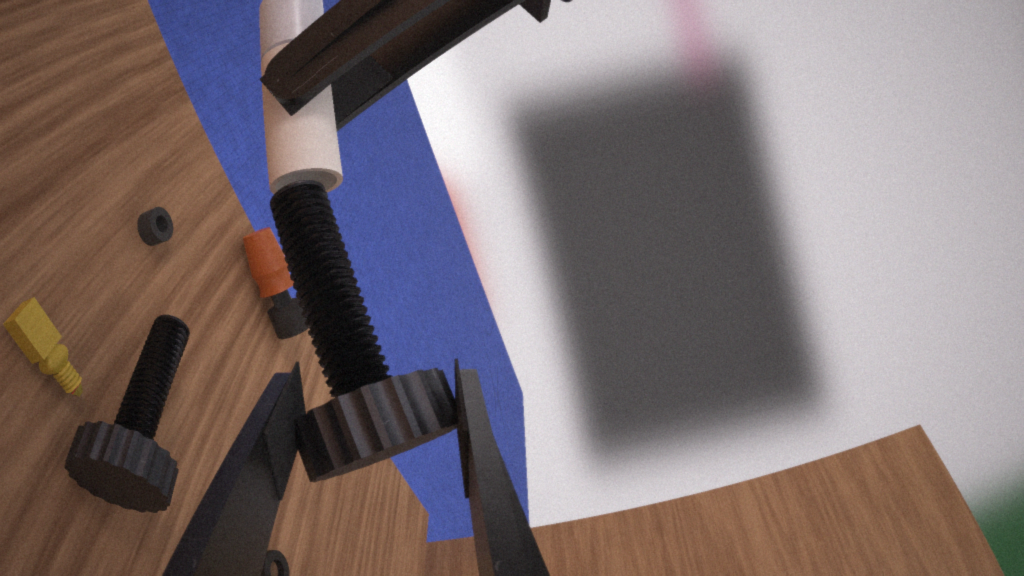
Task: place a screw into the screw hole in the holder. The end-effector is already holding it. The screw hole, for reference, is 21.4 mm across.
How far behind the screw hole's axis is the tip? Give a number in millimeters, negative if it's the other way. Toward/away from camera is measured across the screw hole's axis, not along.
-5.1

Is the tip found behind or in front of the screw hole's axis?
in front

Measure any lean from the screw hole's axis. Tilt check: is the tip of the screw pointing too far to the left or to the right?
left

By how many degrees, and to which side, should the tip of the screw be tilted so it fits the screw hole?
9° to the right

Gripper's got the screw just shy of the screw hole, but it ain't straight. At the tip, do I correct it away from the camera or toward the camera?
Toward

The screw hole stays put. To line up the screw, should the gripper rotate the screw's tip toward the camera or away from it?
Rotate the tip 9° toward the camera.

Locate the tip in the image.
(297, 195)

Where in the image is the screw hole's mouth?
(306, 184)

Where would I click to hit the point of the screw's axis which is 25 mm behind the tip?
(318, 262)

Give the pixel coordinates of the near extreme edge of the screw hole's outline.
(305, 171)

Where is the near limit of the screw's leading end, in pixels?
(294, 181)

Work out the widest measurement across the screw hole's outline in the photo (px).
62 px

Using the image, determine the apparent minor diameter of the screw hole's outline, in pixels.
24 px

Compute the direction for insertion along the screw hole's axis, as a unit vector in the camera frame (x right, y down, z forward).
[-0.22, -0.96, 0.15]

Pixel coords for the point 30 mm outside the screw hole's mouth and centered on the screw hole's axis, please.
(317, 268)

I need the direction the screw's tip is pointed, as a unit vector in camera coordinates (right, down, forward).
[-0.40, -0.89, 0.24]

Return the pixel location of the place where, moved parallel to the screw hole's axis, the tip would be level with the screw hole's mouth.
(295, 179)

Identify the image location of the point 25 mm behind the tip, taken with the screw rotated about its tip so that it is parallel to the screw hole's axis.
(306, 268)

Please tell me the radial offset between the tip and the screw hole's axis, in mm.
6.2 mm
